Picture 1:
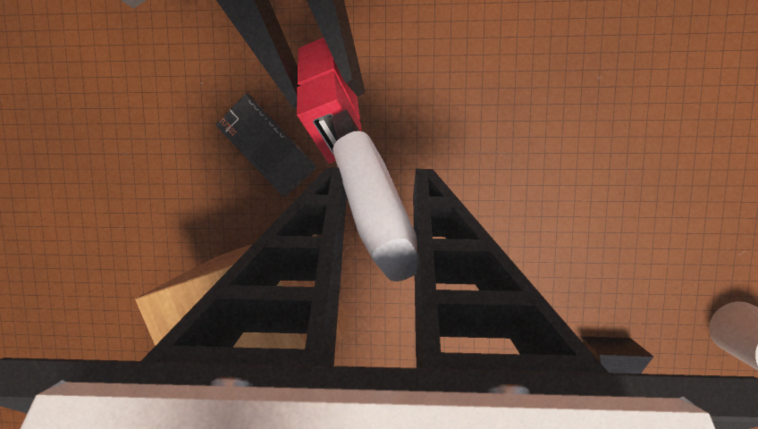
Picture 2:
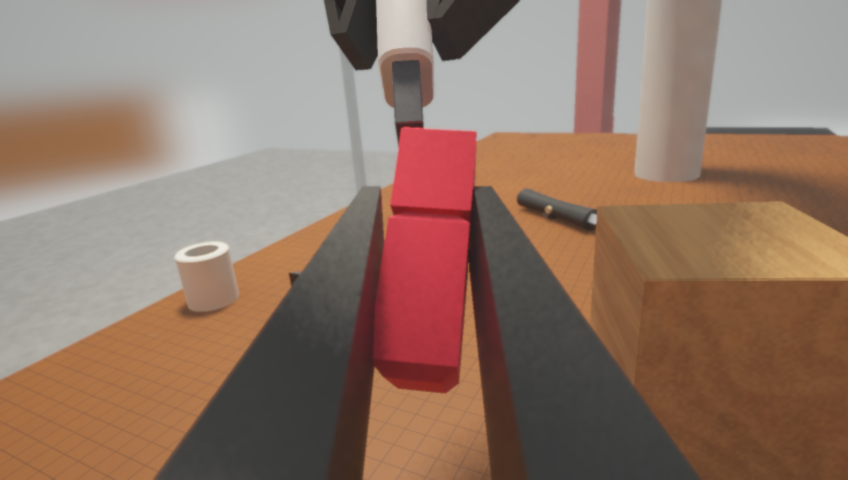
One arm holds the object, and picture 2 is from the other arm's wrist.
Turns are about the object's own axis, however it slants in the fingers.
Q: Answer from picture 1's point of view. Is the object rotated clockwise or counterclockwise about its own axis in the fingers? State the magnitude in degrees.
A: 24° counterclockwise
